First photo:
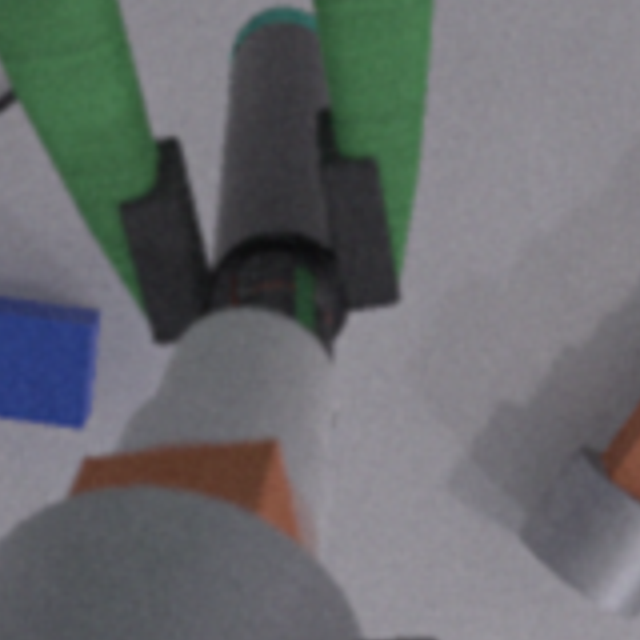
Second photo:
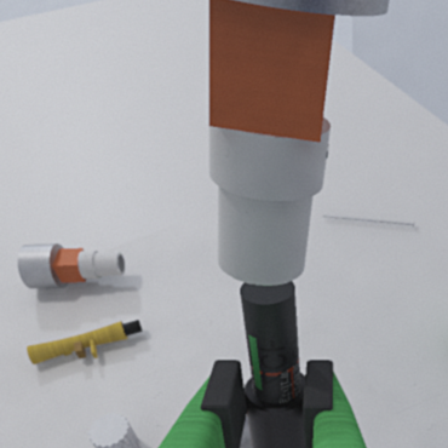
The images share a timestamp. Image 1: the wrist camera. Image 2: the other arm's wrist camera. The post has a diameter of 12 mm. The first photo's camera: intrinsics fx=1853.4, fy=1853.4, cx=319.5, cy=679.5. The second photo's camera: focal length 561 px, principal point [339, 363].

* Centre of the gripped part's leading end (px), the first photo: [252, 386]
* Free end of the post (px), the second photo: [267, 288]
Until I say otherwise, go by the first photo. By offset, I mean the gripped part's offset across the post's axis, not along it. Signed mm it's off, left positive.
2.6 mm
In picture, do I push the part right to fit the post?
Yes
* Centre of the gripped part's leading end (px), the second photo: [261, 263]
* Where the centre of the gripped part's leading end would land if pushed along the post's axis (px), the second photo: [266, 312]
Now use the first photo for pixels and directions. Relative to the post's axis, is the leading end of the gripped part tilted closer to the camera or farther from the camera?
Closer
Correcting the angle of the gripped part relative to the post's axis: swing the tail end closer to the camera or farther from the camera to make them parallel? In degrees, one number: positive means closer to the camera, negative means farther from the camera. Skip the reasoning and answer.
3
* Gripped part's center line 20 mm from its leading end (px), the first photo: [217, 497]
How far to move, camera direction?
8.4 mm away from the camera.
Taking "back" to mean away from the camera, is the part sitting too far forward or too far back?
too far forward
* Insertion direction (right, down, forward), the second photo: [0.00, 0.76, 0.65]
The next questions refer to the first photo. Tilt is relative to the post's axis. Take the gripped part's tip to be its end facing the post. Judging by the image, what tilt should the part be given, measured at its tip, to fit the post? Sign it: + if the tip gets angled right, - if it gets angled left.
-8°
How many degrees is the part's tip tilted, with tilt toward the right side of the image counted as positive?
8°
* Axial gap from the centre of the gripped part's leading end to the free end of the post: 11.4 mm
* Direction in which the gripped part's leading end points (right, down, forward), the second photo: [-0.14, 0.77, 0.62]
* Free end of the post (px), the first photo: [277, 413]
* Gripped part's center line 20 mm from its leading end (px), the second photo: [268, 159]
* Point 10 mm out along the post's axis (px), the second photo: [263, 247]
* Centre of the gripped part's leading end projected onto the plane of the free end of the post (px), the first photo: [254, 336]
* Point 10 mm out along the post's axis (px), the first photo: [276, 458]
